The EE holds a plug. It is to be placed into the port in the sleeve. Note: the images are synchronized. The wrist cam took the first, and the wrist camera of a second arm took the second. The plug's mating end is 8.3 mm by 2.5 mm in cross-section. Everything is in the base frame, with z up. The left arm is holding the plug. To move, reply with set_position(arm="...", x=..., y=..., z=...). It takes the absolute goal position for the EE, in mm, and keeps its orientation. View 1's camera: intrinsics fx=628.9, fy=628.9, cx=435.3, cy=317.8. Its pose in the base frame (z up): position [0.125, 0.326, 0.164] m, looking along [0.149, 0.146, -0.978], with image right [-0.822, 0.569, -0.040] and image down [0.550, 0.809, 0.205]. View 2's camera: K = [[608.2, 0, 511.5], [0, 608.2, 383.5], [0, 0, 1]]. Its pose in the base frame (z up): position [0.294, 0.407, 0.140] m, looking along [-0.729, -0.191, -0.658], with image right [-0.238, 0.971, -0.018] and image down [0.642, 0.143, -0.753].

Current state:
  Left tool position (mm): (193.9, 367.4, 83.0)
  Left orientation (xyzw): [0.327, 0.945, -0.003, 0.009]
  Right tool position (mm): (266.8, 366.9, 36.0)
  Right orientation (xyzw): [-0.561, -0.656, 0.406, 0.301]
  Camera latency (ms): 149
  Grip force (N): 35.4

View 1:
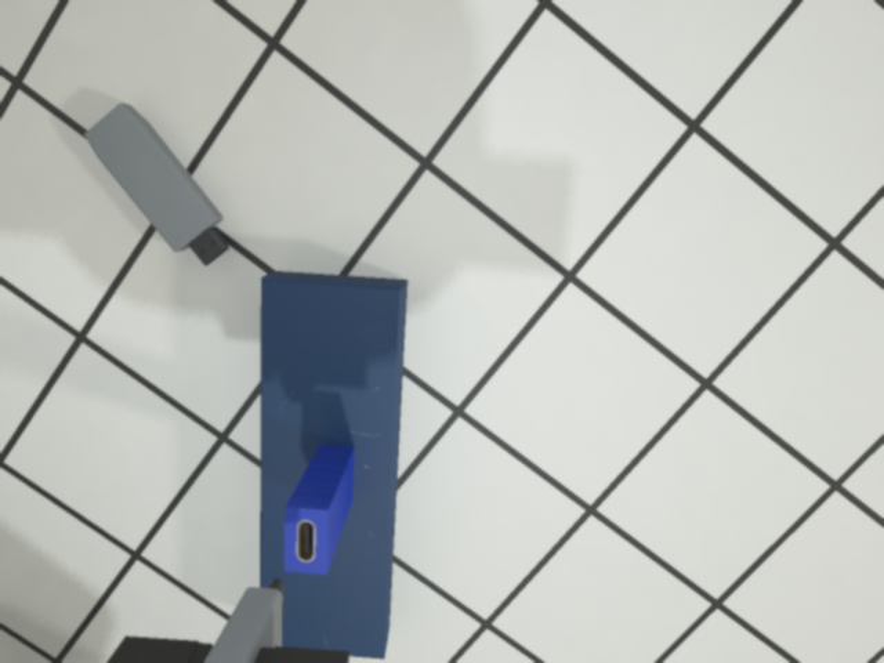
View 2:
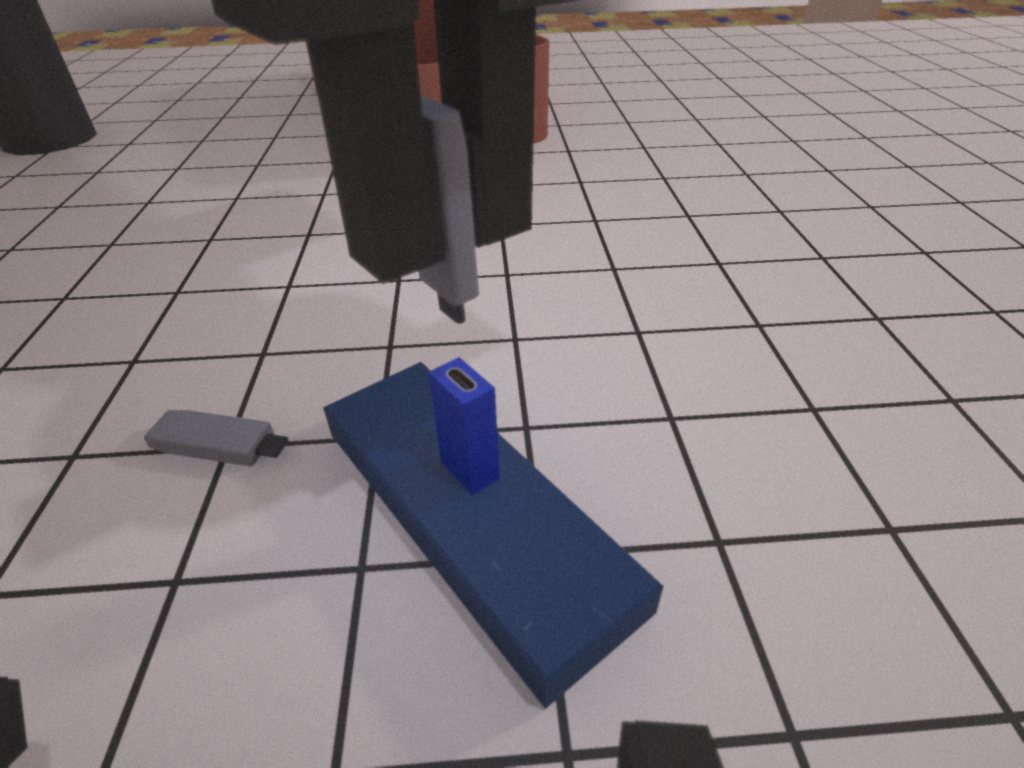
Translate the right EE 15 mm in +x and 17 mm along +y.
set_position(arm="right", x=281.8, y=383.9, z=36.0)
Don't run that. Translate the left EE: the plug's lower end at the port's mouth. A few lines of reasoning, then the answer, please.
Now at (193.9, 367.4, 83.0)
Move by (-0.5, 0.4, -18.5)
x: 193.9 - 0.5 = 193.4
y: 367.4 + 0.4 = 367.8
z: 83.0 - 18.5 = 64.5
Answer: set_position(arm="left", x=193.4, y=367.8, z=64.5)
